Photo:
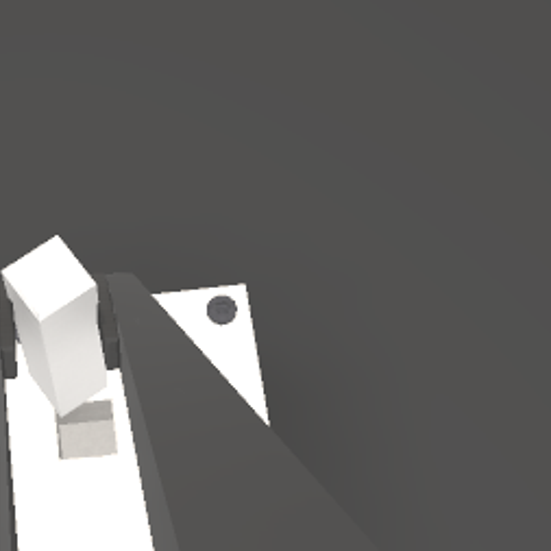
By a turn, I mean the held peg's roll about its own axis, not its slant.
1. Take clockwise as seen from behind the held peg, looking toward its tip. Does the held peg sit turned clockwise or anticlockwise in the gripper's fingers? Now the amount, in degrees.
anticlockwise, 29 deg
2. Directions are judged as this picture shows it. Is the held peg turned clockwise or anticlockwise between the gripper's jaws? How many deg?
anticlockwise, 29 deg
